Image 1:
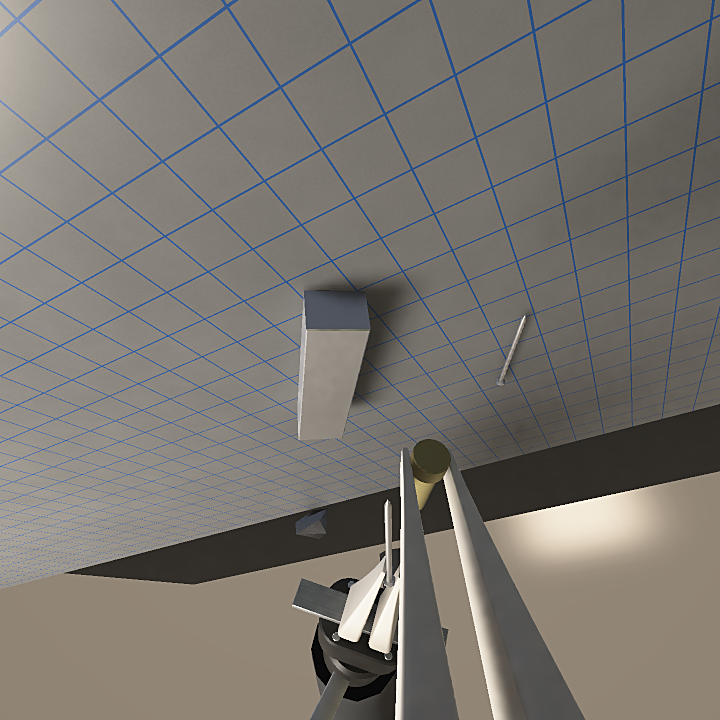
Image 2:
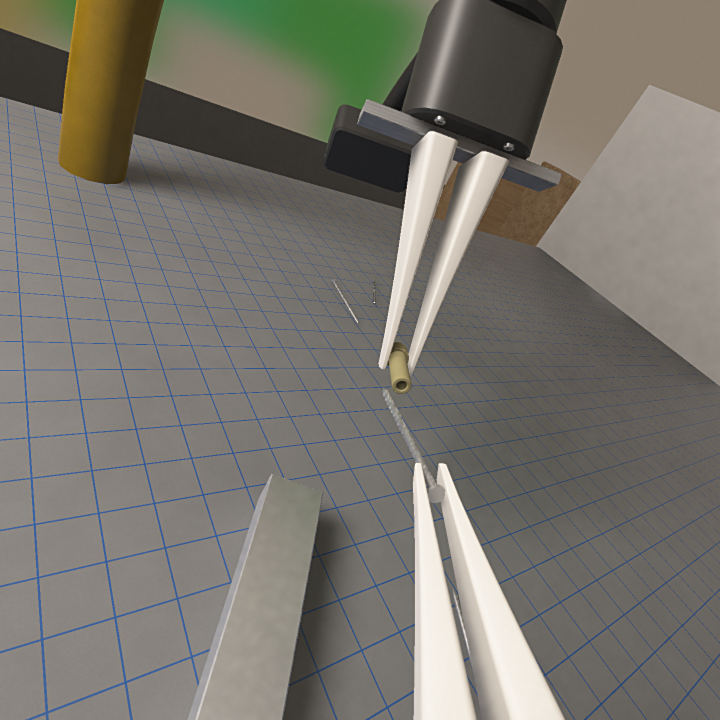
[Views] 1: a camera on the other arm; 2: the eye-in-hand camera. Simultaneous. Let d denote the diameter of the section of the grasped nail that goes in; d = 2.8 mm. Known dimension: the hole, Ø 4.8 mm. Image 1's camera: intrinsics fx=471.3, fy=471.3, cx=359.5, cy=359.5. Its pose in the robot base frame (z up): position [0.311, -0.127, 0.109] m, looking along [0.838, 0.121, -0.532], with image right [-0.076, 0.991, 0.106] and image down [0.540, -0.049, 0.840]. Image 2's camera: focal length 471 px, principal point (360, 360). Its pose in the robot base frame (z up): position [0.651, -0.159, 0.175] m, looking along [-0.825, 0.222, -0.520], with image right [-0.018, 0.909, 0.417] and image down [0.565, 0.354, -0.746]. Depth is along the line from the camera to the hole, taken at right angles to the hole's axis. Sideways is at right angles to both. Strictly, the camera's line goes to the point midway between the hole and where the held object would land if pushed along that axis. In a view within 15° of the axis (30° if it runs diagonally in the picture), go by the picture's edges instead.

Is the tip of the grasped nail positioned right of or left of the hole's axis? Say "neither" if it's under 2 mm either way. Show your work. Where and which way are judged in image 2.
Tip at (383, 388), hole at (401, 386)
Gap along the axis ≈ 4.2 mm
Pushed straight in, it lands at (382, 383)
Its miss has a component of 18.6 px left
Scale that way ≈ 2.21 px/mm
Offset = 18.6 / 2.21 = 8.4 mm
Final answer: left
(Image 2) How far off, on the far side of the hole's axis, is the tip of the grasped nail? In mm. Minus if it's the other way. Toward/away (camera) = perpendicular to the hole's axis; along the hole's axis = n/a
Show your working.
Image 2: tip at (383, 388), hole at (401, 386)
Image 1: tip at (387, 499), hole at (413, 499)
Let g be the gap along the axis, d the offset away from image 2's camera, and s the offset to the right in image 2
s ≈ -8.4 mm
In image 2 it looks -0.3 mm out along the axis: 0.52 g + 0.85 d + 0.03 s = -0.3
In image 1 it looks 4.1 mm out along the axis: 0.43 g - 0.9 d + 0.01 s = 4.1
Solving: g = 4.2 mm, d = -2.6 mm
Final answer: -2.6
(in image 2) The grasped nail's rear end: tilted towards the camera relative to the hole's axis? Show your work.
Tip at (383, 388)
50 mm back along its center line: (415, 451)
If it were straight, that would be at (390, 462)
The difference has a component of 6.5 px towards the camera
At about 2.24 px/mm, that's 6.5 / 2.24 = 2.9 mm
Its rear end leans asin(2.9 / 50) = 3° that way, so its tip points away from the camera
Final answer: yes
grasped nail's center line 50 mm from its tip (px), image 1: (389, 559)
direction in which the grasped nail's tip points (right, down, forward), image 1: [-0.05, -0.73, -0.68]
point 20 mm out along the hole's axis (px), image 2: (405, 410)
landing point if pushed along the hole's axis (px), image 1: (389, 495)
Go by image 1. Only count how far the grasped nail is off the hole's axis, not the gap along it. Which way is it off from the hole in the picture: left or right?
Left
